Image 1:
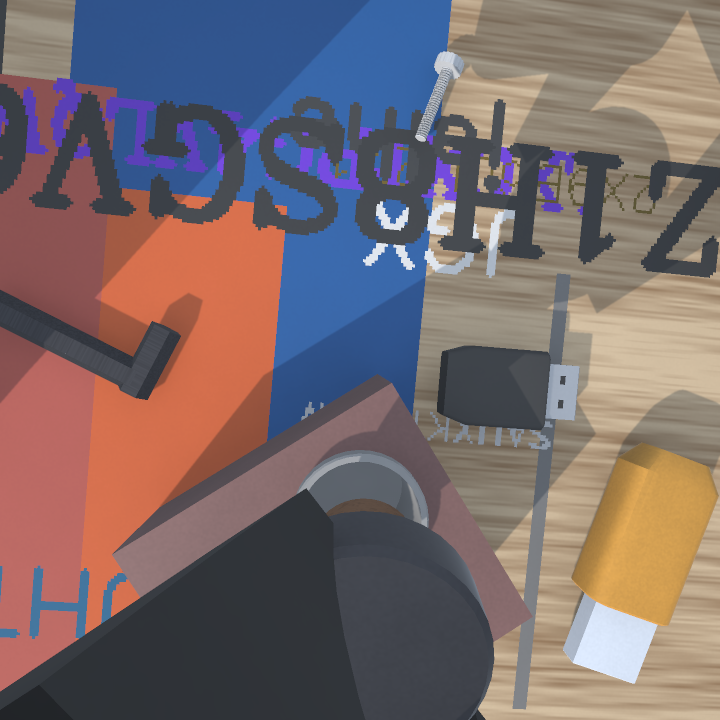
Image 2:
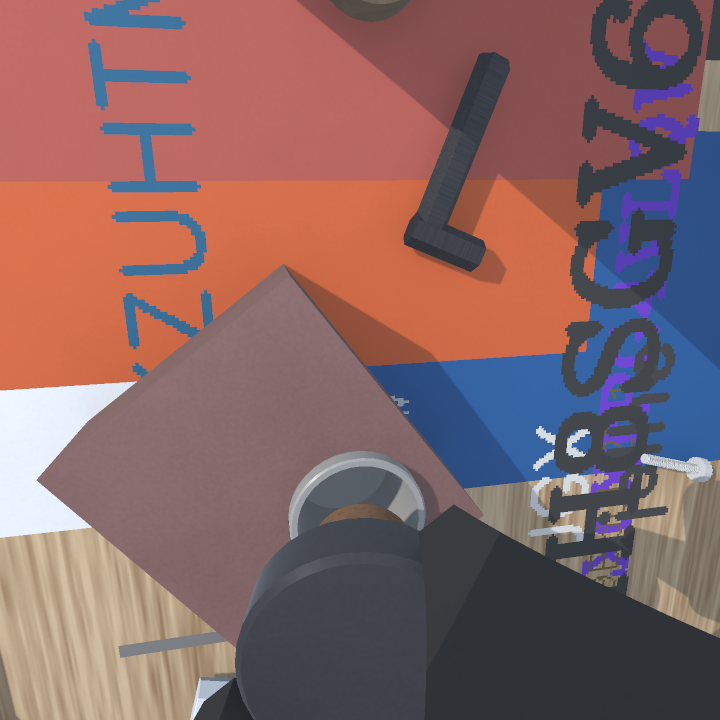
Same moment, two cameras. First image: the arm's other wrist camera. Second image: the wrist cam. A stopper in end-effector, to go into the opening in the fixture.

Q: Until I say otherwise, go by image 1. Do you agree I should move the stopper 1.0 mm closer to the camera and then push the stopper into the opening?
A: Not yet. Swing the stopper's tail end 6° right and 9° closer to the camera, pivoting on its leading end. Then make that move, and slide it straight in.
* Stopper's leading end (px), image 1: [363, 546]
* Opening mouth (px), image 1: [360, 522]
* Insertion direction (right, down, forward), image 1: [-0.07, -0.04, 1.00]
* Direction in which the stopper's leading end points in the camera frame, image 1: [0.00, -0.21, 0.98]
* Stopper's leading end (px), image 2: [362, 551]
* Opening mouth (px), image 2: [359, 522]
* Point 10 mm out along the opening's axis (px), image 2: [369, 553]
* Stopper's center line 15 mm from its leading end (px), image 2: [363, 607]
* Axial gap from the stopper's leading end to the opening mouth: 9.3 mm
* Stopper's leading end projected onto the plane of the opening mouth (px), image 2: [354, 523]
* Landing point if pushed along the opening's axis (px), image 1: [360, 528]

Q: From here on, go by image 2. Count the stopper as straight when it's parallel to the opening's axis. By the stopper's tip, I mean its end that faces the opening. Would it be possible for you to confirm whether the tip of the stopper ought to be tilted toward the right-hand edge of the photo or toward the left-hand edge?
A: It ought to be tilted toward the left-hand edge.
